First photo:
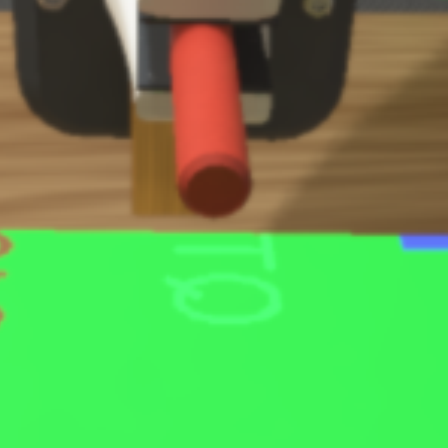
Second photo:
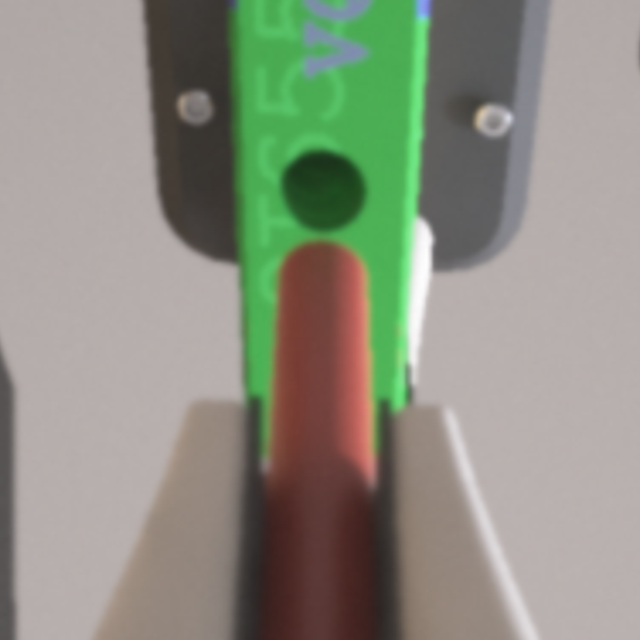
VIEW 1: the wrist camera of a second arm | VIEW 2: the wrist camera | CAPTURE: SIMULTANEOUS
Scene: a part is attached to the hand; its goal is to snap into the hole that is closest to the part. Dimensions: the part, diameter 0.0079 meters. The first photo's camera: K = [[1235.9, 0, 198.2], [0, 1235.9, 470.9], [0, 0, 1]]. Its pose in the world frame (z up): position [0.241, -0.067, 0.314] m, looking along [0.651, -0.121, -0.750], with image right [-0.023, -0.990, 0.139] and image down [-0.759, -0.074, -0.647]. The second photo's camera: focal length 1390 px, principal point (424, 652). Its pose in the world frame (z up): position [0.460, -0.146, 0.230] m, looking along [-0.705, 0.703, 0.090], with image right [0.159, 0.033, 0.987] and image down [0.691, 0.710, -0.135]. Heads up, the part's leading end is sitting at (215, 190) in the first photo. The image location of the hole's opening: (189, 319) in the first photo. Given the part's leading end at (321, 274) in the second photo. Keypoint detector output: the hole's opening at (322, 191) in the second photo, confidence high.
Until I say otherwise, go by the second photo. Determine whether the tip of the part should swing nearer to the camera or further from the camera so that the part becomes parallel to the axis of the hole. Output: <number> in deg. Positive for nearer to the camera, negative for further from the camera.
0.0
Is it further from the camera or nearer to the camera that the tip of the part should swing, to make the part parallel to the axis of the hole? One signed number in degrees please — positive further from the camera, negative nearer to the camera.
0.0
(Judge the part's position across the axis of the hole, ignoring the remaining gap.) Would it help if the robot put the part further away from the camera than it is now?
Yes
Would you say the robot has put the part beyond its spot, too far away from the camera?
No
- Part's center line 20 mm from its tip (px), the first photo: (207, 102)
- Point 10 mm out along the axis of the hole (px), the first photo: (186, 258)
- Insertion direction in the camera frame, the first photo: [0.04, 0.68, -0.73]
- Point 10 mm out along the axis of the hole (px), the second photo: (322, 239)
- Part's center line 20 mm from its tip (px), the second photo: (320, 402)
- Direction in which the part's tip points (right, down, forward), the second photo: [-0.05, -0.70, 0.71]
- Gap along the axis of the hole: 23 mm
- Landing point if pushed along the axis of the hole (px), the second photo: (323, 159)
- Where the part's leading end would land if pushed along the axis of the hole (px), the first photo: (227, 320)
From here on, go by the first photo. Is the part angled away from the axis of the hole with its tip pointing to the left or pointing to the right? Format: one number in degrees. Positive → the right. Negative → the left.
0.0
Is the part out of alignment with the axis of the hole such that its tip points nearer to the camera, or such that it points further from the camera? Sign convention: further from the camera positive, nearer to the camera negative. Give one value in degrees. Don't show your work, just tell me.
0.0
